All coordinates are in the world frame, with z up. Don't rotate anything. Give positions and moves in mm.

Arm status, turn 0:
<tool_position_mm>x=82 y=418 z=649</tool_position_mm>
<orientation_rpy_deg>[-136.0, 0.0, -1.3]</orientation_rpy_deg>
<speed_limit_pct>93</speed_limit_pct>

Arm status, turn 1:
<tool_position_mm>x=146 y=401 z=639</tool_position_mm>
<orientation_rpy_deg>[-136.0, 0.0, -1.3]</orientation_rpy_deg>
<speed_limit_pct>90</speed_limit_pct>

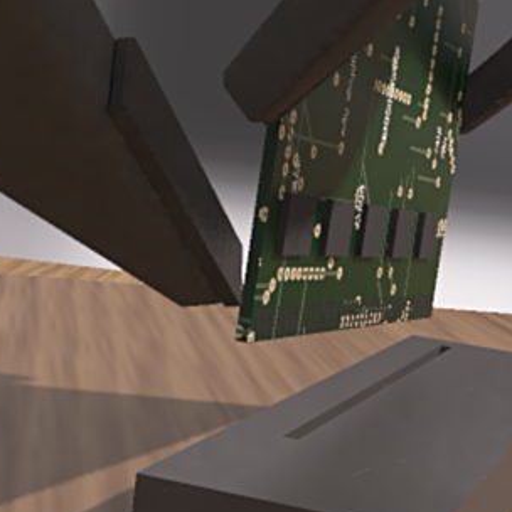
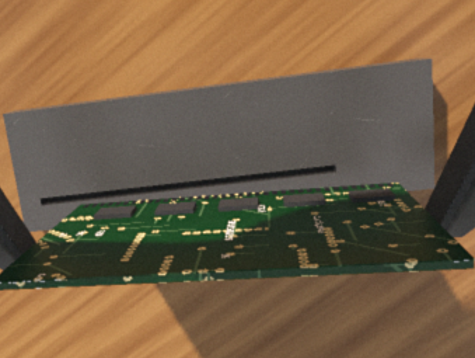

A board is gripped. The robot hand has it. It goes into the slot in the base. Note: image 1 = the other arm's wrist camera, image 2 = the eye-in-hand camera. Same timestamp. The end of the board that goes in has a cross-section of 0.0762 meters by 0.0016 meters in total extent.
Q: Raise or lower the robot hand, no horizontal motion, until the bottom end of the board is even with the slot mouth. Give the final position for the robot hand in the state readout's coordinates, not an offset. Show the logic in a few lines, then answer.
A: Now at x=146 y=401 z=639
Move by x=0 y=0 z=-10
x: 146 + 0 = 146
y: 401 + 0 = 401
z: 639 - 10 = 629
=> x=146 y=401 z=629
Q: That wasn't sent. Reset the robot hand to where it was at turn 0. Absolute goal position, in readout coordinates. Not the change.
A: x=82 y=418 z=649
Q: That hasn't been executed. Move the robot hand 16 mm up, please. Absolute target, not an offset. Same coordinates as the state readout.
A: x=146 y=401 z=655
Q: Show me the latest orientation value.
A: [-136.0, 0.0, -1.3]
